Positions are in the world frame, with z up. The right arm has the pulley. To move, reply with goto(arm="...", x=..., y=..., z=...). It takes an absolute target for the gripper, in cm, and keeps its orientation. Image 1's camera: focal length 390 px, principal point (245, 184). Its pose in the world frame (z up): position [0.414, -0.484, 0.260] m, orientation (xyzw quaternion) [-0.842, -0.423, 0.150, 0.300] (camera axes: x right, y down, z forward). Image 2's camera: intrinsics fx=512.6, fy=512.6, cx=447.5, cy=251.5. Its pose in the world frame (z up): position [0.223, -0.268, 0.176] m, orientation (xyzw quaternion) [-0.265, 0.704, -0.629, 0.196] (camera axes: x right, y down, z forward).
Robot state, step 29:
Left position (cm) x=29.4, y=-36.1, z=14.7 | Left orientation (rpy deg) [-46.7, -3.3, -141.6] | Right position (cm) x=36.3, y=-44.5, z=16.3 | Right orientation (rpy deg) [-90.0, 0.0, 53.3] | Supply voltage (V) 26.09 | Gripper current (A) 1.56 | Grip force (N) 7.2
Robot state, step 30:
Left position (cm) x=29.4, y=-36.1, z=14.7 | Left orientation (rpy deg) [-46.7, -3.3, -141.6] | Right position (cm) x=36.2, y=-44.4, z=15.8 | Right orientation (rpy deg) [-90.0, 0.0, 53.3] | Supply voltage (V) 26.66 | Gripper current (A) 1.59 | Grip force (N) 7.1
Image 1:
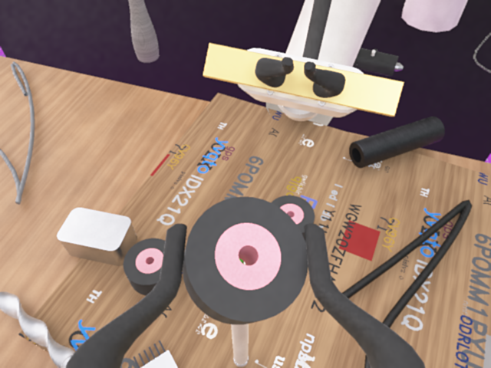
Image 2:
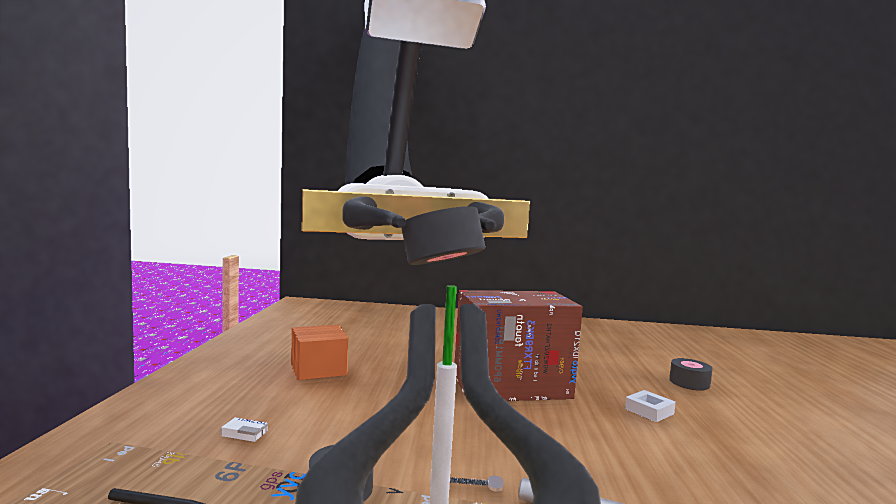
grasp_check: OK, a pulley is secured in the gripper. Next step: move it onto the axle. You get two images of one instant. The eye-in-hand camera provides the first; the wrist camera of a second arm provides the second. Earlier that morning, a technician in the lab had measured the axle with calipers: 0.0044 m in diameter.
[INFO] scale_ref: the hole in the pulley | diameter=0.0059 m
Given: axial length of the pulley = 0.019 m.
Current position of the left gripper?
x=29.4, y=-36.1, z=14.7

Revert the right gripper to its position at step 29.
goto(arm="right", x=36.3, y=-44.5, z=16.3)

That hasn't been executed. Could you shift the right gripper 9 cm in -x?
goto(arm="right", x=27.2, y=-44.4, z=15.8)
